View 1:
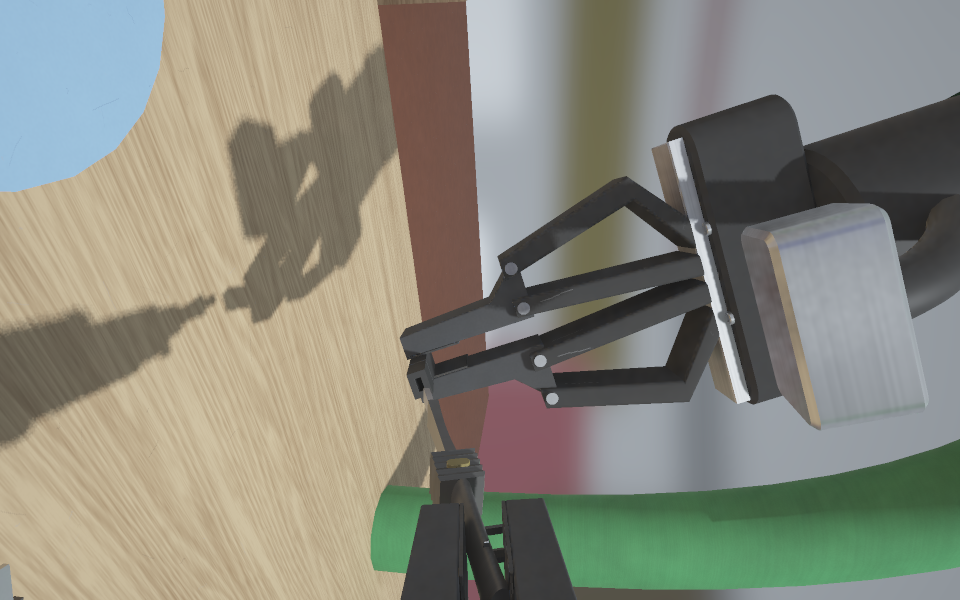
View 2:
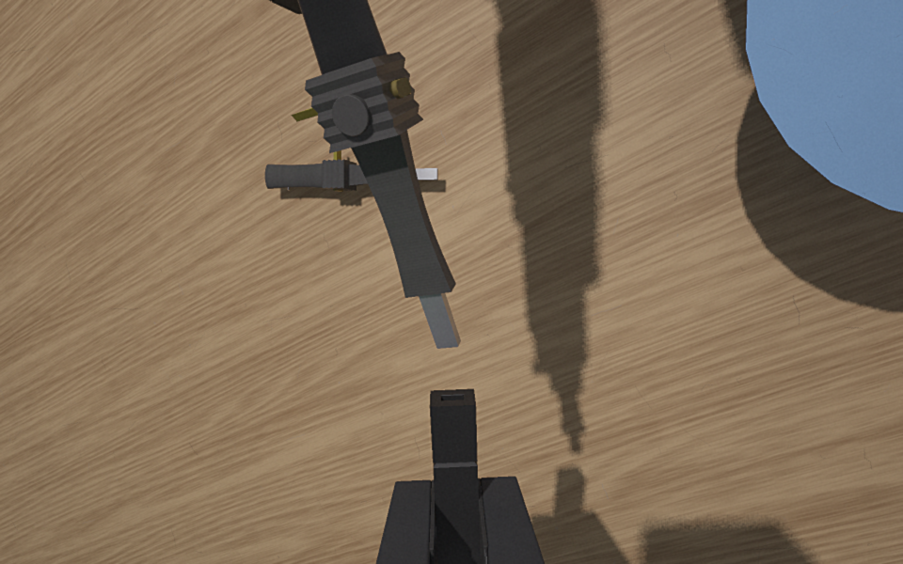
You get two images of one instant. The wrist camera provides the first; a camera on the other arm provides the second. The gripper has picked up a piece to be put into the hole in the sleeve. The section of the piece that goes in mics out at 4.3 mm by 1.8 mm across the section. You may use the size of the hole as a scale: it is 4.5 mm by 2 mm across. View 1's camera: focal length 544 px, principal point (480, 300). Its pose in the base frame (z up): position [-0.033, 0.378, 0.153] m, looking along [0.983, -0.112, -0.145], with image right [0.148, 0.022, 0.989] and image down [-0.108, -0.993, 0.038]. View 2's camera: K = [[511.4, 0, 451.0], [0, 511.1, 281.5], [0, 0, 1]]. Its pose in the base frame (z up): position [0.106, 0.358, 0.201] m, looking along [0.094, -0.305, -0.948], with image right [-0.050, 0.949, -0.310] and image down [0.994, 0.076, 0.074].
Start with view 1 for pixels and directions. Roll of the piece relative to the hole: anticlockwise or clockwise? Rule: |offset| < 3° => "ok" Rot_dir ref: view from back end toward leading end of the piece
clockwise
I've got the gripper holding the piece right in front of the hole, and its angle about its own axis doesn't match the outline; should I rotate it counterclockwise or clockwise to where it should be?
Rotate it 19° counterclockwise.
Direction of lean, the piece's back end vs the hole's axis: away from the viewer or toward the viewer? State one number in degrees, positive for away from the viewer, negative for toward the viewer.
10
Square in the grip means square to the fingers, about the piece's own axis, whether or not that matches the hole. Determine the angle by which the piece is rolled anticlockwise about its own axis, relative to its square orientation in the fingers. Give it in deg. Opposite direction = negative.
-6
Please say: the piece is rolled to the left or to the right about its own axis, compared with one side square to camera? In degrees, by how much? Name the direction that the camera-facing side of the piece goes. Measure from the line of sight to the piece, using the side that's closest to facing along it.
right, 18°
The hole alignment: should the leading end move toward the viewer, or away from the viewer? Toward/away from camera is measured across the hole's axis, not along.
away
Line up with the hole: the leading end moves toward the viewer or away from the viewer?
away
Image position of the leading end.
(426, 393)
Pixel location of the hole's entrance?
(419, 384)
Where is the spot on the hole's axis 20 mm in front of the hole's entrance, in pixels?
(416, 404)
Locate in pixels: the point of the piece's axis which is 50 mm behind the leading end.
(462, 500)
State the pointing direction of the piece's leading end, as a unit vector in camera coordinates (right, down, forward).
[-0.25, -0.32, 0.91]
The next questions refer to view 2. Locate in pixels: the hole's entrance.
(452, 397)
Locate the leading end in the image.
(449, 345)
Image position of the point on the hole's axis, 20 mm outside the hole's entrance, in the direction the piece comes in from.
(448, 300)
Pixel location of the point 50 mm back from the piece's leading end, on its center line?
(352, 60)
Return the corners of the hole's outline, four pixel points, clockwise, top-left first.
(440, 395), (463, 394), (464, 399), (440, 400)
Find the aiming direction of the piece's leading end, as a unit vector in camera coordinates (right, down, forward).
[0.28, 0.88, 0.39]
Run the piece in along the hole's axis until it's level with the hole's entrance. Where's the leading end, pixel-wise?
(451, 404)
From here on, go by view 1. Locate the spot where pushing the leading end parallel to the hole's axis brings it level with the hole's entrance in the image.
(427, 382)
